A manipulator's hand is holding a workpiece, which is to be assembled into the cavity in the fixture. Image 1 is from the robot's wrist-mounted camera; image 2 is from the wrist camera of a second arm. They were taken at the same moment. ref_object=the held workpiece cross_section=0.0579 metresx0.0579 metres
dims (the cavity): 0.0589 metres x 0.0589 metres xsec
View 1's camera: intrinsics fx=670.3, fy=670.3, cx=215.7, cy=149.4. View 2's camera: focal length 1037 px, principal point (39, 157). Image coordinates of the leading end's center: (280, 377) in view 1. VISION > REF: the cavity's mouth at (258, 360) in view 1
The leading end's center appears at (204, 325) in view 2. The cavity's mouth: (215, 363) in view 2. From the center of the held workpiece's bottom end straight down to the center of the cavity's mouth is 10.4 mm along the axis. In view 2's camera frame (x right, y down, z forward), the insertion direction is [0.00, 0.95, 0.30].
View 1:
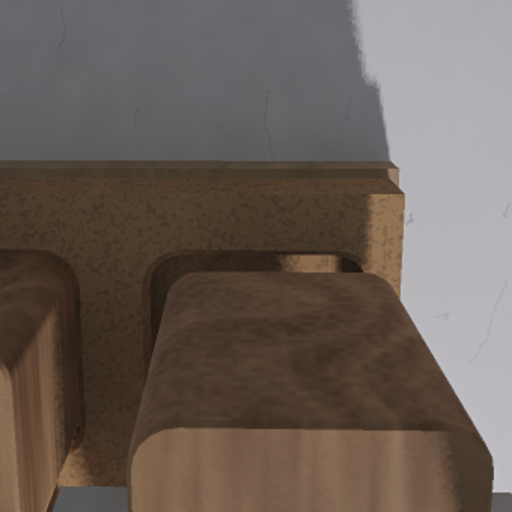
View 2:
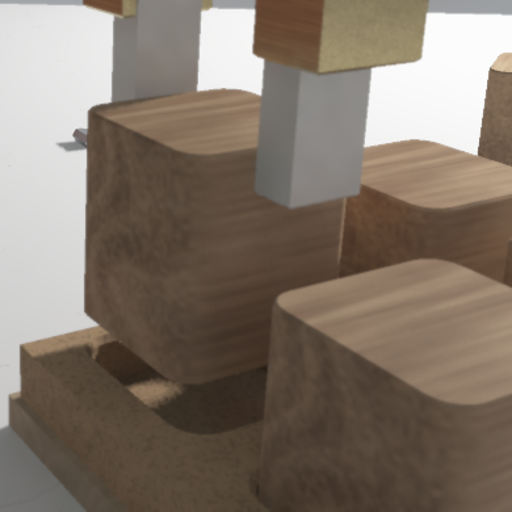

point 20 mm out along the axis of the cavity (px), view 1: (260, 400)
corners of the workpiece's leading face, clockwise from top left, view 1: (169, 273), (394, 274), (385, 475), (173, 472)
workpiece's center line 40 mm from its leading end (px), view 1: (293, 481)
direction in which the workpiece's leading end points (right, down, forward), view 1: [0.03, -0.19, 0.98]
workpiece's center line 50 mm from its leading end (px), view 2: (213, 168)
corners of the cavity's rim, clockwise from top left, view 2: (81, 343), (233, 306), (359, 385), (192, 437)
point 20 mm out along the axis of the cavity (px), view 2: (218, 303)
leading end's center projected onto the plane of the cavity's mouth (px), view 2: (202, 356)
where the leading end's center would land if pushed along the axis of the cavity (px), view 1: (277, 357)
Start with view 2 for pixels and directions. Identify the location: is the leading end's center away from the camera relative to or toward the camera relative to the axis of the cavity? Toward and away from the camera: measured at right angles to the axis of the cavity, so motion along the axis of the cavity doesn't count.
away
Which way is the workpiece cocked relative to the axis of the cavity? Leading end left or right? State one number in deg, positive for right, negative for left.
0
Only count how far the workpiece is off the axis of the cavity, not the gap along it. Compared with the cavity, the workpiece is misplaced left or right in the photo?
Left
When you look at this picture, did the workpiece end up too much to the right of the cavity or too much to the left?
left
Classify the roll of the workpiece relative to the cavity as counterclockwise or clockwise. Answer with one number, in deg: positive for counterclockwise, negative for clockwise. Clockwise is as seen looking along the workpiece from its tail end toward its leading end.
0
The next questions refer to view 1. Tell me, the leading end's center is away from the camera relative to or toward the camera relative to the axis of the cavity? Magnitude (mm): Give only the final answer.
toward, 0.3 mm
